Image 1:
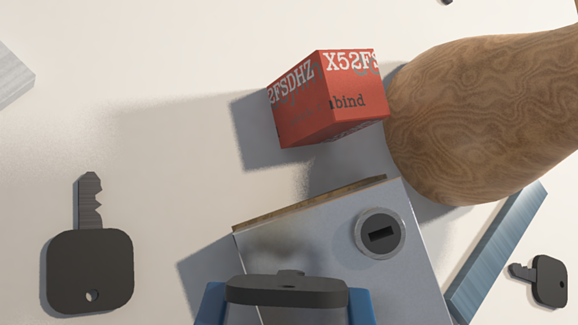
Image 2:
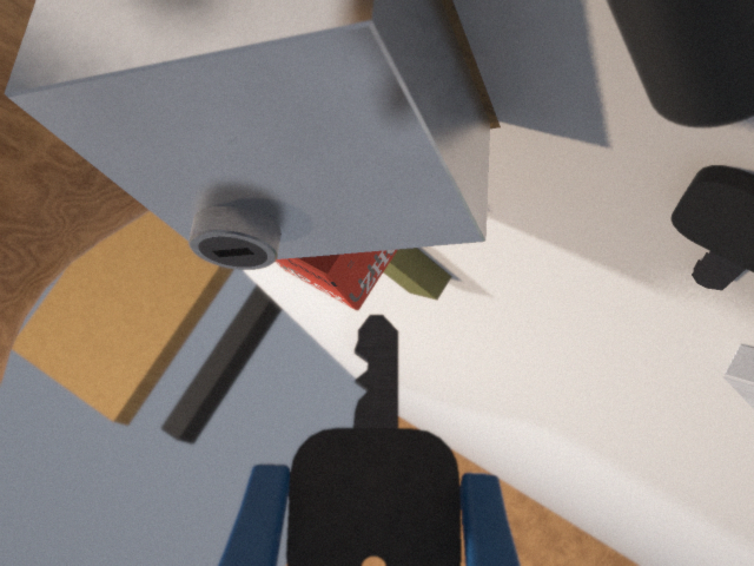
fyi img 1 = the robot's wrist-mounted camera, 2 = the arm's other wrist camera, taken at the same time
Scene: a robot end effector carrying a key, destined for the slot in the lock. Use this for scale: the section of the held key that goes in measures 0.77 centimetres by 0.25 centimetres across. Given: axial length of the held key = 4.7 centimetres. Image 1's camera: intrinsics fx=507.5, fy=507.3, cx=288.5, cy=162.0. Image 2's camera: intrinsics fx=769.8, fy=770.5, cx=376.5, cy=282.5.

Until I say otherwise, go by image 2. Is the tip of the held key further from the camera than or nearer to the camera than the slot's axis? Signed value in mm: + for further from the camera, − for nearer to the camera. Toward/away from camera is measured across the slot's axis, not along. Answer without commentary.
-15.9

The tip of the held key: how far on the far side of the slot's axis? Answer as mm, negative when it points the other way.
-15.9

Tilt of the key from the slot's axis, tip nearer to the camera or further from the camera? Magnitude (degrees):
nearer, 1°

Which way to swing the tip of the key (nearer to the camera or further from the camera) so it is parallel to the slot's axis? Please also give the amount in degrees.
further, 1°

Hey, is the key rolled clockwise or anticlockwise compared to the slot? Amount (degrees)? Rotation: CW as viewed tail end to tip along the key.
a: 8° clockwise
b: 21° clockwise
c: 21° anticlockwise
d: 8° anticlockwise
b

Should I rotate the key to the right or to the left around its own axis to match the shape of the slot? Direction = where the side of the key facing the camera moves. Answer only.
left

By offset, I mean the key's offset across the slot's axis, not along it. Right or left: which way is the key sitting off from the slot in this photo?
right

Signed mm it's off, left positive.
-27.9 mm

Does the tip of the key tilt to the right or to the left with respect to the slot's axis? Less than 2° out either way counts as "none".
left

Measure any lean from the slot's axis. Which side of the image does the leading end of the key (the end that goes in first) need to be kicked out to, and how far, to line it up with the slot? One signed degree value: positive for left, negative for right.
-5°
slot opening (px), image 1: (380, 233)
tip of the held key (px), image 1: (292, 273)
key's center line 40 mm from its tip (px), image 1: (286, 293)
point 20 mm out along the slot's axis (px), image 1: (395, 238)
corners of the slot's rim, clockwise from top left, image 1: (367, 233), (391, 225), (394, 234), (370, 242)
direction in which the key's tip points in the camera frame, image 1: [0.04, 0.11, 0.99]
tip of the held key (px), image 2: (376, 316)
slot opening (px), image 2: (233, 252)
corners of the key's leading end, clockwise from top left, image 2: (369, 314), (383, 314), (382, 318), (369, 318)
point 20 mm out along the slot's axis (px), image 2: (215, 348)
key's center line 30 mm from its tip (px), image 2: (374, 493)
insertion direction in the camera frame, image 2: [0.09, -0.91, 0.39]
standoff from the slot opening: 15.5 mm
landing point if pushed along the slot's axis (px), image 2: (383, 237)
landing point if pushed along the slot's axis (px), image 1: (289, 266)

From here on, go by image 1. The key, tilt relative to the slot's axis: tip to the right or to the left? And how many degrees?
right, 4°

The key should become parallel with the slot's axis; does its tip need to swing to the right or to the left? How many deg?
left, 4°
